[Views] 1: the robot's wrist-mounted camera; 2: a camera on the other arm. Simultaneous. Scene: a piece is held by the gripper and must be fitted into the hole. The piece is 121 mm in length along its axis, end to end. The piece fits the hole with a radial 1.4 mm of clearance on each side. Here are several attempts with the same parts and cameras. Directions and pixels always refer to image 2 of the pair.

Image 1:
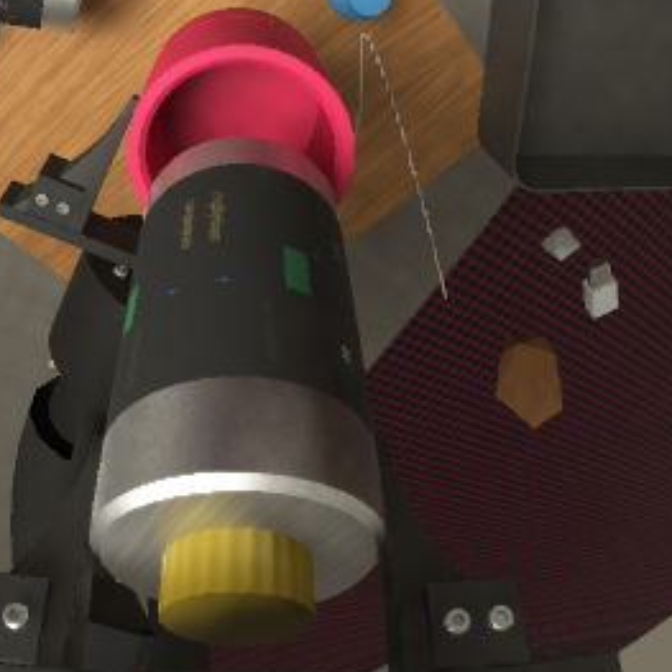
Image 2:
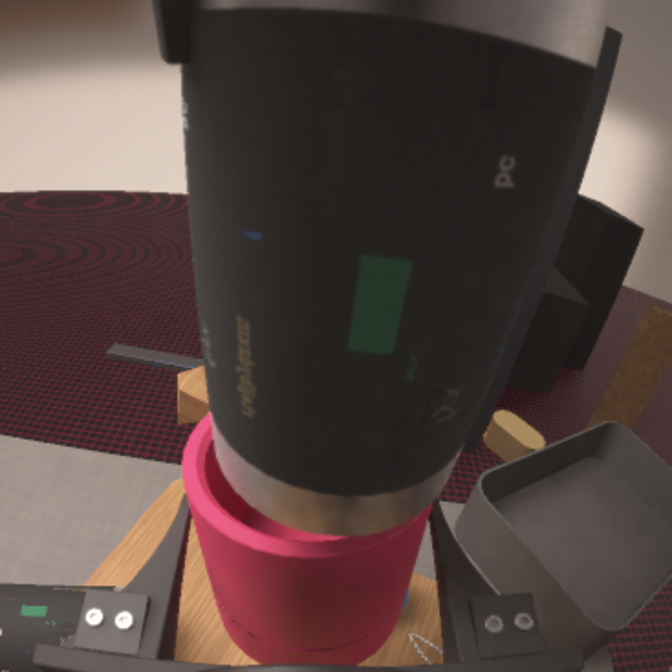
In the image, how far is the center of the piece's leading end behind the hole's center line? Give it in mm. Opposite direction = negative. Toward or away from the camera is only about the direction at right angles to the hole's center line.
-11.4

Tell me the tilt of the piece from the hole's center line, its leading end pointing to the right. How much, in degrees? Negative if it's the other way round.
-3

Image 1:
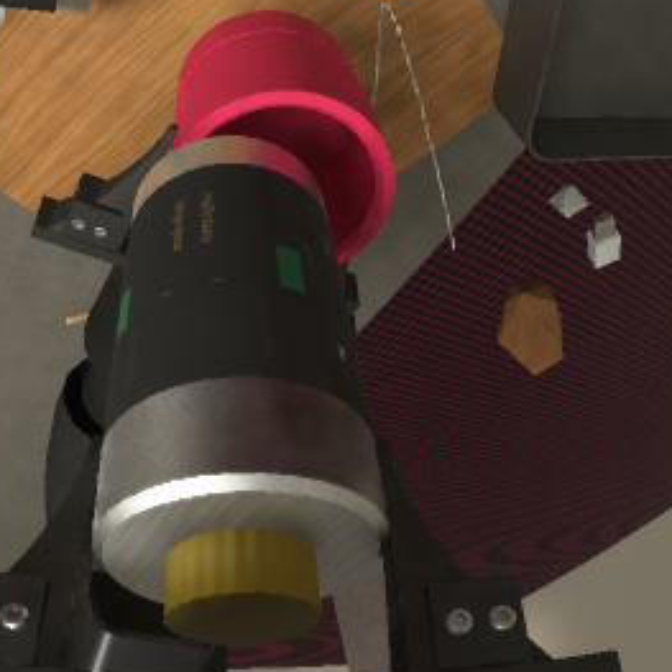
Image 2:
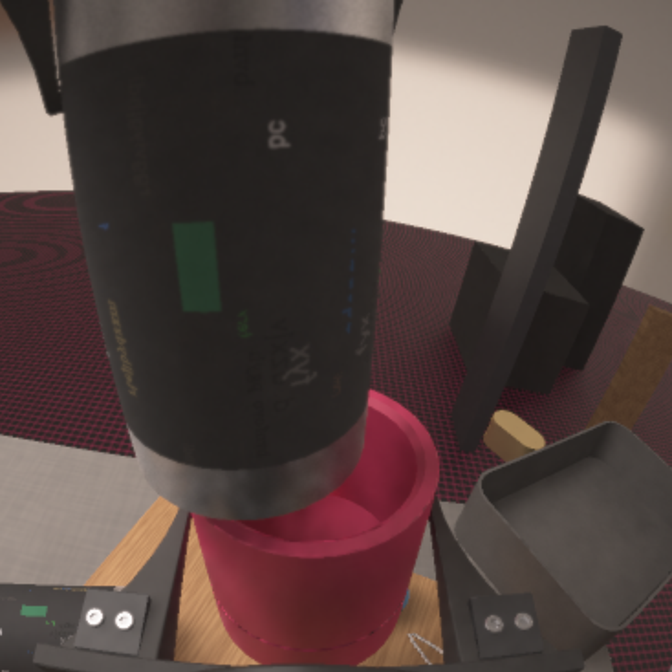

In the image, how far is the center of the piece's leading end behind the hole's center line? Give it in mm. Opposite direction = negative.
-6.4

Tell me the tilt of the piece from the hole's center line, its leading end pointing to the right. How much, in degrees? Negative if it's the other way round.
0

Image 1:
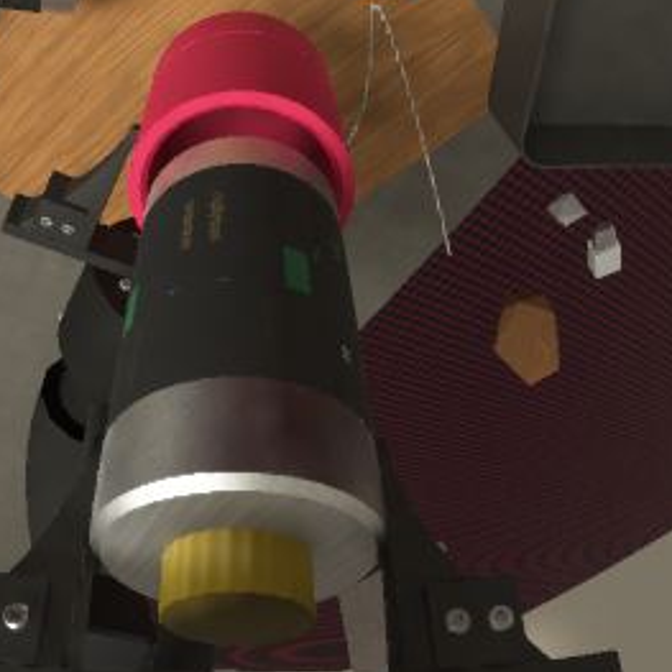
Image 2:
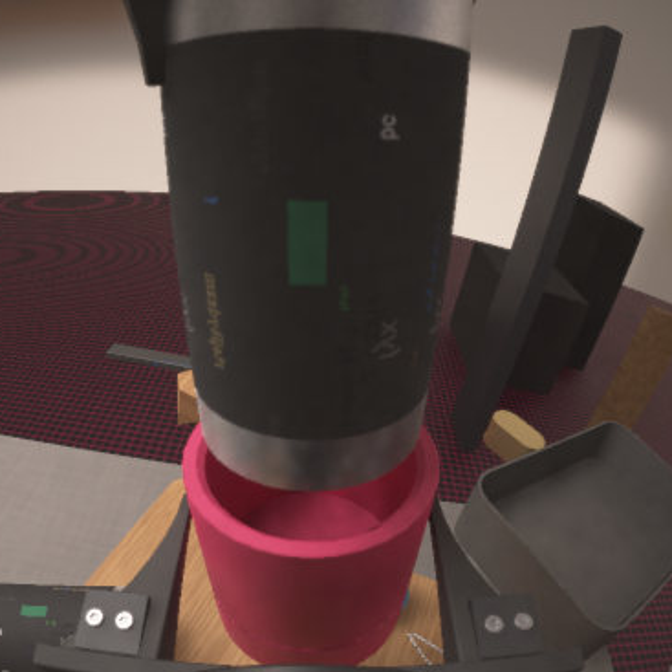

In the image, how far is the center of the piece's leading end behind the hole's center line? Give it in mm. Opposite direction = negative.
0.0

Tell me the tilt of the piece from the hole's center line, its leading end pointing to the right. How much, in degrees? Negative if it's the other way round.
0
